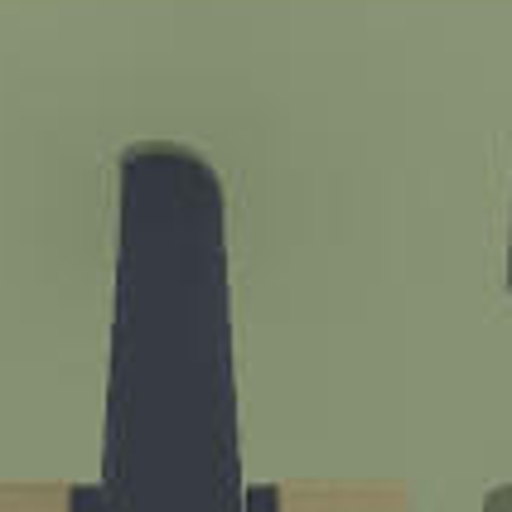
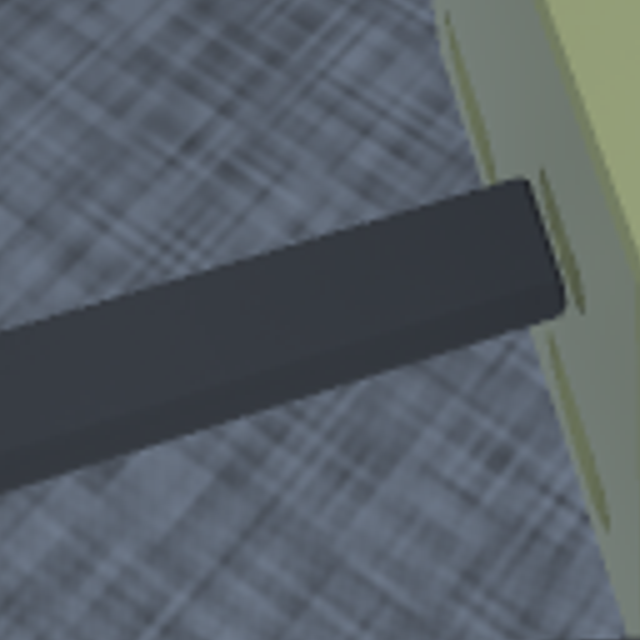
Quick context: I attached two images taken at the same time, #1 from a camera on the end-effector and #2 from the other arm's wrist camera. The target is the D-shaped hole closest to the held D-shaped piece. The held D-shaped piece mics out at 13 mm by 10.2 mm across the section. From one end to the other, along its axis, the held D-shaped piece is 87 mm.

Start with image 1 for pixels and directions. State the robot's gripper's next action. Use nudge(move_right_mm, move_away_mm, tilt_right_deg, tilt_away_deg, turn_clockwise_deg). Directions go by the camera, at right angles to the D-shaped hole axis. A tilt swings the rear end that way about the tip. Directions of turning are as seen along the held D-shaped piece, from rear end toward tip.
nudge(-0.2, 0.0, 0, 0, 0)
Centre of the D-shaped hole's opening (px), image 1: (158, 205)
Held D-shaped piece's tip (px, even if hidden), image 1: (160, 210)
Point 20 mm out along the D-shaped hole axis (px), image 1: (157, 278)
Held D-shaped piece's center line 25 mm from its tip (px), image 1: (159, 303)
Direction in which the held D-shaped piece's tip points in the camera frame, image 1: [0.00, -0.49, 0.87]
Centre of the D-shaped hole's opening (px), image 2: (561, 239)
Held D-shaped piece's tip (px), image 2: (547, 244)
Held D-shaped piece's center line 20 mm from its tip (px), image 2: (325, 312)
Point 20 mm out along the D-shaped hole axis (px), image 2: (340, 306)
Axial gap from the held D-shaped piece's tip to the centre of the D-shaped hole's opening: 0.0014 m
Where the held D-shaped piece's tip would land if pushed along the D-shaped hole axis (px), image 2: (561, 239)
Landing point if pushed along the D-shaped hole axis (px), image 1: (160, 206)
